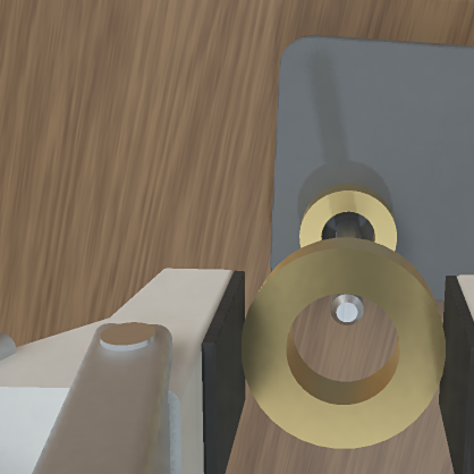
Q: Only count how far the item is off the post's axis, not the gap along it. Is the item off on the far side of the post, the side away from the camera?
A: No

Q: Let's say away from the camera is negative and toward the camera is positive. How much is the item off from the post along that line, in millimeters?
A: +15.7 mm

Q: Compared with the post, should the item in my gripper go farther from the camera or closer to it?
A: It should go farther from the camera.

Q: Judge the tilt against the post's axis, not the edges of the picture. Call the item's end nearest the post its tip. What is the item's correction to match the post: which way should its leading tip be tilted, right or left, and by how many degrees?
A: Left, 2 degrees

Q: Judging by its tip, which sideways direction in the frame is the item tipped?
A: Right

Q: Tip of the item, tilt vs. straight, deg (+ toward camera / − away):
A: -8°

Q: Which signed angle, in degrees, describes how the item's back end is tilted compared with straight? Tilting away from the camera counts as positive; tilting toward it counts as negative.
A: -8°

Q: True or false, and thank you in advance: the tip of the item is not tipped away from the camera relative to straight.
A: False
